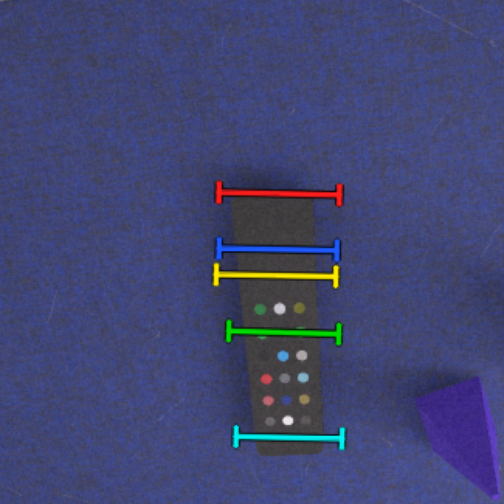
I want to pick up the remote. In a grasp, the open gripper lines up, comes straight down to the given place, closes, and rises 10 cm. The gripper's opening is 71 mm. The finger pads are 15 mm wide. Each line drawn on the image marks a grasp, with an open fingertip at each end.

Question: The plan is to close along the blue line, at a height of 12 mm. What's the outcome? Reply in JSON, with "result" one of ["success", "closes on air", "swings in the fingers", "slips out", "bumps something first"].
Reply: {"result": "success"}
